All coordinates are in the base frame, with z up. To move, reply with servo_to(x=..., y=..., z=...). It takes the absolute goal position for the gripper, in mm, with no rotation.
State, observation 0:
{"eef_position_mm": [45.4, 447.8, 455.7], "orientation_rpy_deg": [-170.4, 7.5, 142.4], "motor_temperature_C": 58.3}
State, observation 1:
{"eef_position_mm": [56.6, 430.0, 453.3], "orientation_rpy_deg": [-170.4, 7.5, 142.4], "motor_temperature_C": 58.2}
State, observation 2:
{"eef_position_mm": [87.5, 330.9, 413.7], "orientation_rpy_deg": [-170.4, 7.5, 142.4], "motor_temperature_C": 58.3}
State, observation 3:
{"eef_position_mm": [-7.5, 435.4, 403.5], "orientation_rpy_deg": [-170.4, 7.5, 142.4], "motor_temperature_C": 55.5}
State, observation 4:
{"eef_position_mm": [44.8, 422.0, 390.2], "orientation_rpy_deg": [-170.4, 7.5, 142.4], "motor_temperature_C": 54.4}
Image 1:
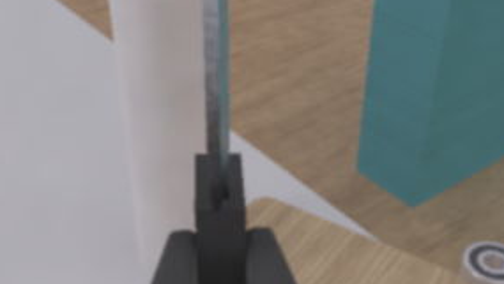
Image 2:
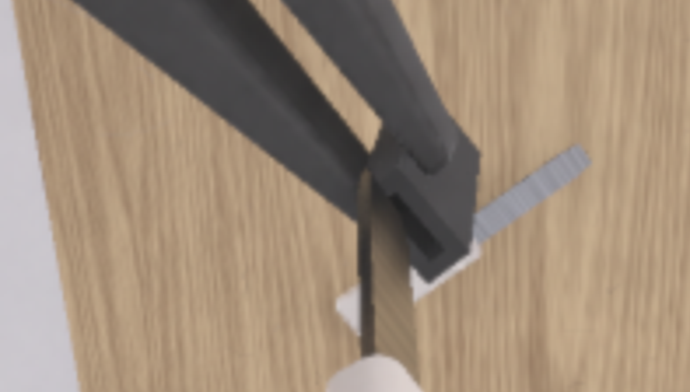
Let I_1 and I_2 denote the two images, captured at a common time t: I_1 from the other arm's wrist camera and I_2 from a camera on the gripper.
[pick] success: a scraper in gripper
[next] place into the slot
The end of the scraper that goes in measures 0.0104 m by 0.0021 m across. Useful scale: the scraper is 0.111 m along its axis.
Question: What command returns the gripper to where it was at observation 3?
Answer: servo_to(x=-7.5, y=435.4, z=403.5)
